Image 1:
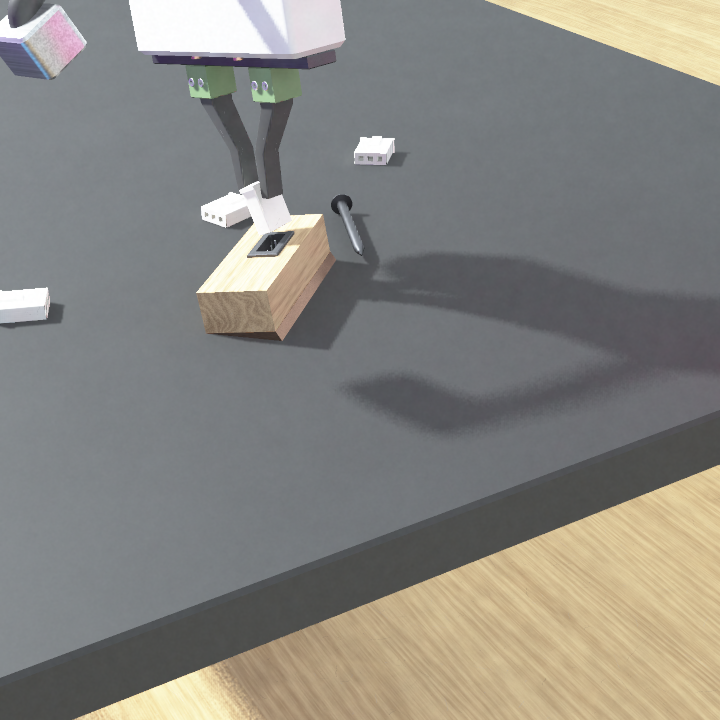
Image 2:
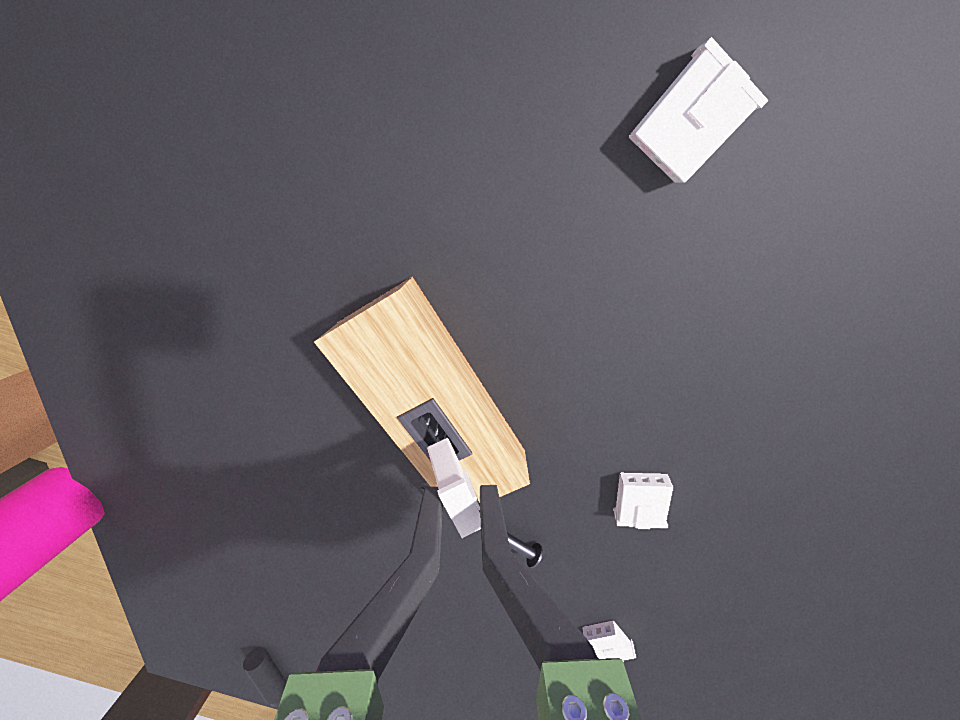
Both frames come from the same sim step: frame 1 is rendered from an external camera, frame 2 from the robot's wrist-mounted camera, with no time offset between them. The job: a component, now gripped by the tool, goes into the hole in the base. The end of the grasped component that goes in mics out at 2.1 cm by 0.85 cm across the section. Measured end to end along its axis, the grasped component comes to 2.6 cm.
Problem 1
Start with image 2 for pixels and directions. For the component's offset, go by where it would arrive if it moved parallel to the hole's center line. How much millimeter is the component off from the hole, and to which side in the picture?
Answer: 6 mm to the right
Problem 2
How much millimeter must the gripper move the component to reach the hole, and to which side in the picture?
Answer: 6 mm to the left
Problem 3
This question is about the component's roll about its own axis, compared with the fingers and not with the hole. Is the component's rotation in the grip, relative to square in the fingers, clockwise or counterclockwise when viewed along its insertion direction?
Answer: Counterclockwise
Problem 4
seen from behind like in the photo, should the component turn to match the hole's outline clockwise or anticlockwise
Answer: anticlockwise
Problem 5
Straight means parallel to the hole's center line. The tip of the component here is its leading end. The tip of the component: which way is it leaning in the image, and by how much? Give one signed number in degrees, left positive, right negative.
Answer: 18°
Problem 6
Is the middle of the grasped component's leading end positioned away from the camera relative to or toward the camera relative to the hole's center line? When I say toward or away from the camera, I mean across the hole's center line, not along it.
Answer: Away
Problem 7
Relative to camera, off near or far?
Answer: Far
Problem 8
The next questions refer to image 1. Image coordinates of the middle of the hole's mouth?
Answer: (270,242)
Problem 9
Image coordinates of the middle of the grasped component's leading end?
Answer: (276,228)
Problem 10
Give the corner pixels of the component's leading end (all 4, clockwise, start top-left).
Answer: (258,236), (280,224), (292,220), (271,232)
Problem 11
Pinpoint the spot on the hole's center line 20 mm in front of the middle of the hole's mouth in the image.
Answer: (263,206)
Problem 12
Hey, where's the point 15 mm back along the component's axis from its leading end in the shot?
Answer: (265,201)
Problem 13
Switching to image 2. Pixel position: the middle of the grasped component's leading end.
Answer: (446,461)
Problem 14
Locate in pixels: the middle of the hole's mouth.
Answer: (435,437)
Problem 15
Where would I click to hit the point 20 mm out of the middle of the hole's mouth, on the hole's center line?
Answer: (427,472)
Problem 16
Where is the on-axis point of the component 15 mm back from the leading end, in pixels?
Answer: (455,488)
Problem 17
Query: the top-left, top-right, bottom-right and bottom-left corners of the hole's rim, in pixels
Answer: (409,421), (429,411), (460,452), (440,461)
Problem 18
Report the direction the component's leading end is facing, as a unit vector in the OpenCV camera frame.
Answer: [-0.29, -0.39, 0.87]
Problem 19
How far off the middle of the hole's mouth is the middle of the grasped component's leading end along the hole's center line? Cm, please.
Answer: 0.4 cm
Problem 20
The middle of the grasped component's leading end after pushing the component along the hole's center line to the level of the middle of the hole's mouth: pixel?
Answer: (447,455)
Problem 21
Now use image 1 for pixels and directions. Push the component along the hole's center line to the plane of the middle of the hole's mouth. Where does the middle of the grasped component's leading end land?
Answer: (277,234)
